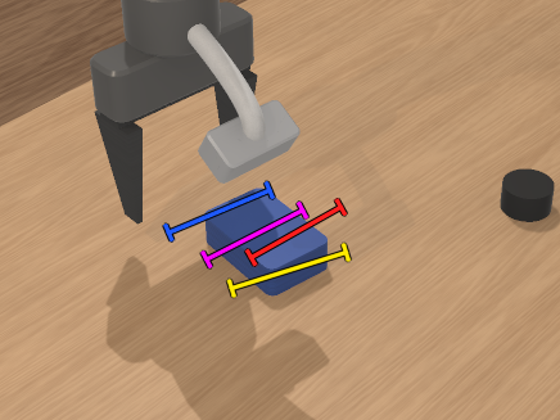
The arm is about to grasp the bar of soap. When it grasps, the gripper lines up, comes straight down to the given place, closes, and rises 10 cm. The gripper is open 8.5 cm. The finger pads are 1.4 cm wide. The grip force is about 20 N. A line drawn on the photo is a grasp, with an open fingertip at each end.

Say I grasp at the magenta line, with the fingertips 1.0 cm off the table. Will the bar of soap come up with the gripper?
Yes
